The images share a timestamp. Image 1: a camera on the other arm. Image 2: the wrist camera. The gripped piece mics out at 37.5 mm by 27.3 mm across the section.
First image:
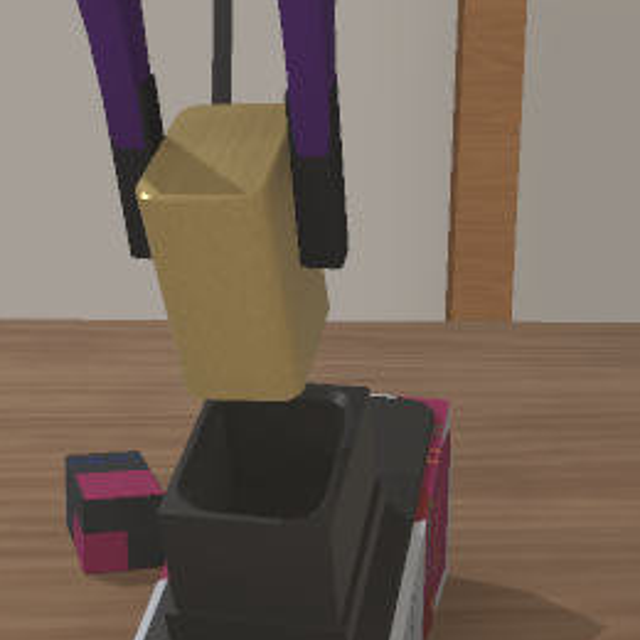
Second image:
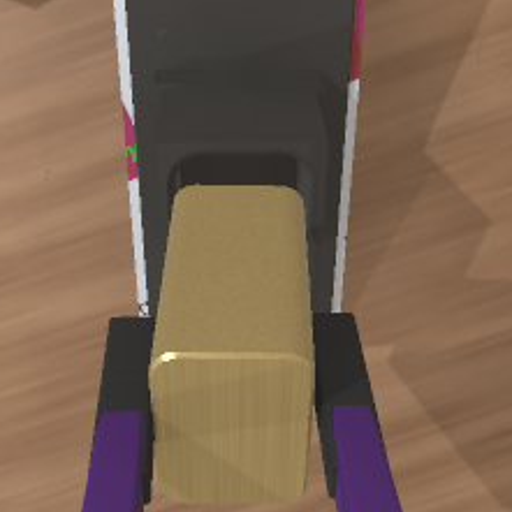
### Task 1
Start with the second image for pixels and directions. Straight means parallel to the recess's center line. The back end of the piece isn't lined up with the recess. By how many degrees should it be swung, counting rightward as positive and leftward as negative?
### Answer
+3°
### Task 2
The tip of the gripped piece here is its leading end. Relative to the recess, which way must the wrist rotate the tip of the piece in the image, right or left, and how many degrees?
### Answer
Left, 3 degrees
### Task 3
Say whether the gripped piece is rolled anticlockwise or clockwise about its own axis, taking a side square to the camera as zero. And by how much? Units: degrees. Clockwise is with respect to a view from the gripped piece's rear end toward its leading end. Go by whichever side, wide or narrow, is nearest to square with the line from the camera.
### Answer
2° anticlockwise
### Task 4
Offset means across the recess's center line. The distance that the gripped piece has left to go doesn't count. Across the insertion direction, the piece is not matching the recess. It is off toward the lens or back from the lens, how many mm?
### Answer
Toward the lens, 8.1 mm.
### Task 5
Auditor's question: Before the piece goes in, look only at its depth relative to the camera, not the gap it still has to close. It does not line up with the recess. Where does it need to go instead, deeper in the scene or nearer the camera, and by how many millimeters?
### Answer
Deeper in the scene, 8.1 mm
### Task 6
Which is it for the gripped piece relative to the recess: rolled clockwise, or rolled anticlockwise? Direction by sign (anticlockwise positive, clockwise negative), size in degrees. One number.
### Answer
0
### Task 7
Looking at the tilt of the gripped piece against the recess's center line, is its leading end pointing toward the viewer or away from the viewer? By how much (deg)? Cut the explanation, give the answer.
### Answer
3° toward
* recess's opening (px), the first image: (268, 446)
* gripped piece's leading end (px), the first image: (260, 348)
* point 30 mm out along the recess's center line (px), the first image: (255, 343)
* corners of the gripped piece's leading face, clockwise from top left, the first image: (226, 299), (330, 301), (298, 402), (184, 398)
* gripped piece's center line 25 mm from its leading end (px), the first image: (241, 259)
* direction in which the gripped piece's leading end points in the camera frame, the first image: [0.12, 0.79, 0.60]
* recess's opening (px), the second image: (242, 235)
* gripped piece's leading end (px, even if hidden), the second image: (238, 257)
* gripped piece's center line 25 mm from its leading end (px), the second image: (236, 331)
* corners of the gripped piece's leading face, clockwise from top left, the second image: (176, 185), (301, 187), (294, 322), (183, 320)
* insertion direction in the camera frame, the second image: [-0.06, -0.59, 0.80]
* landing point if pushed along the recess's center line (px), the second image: (235, 206)
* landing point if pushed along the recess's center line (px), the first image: (269, 424)
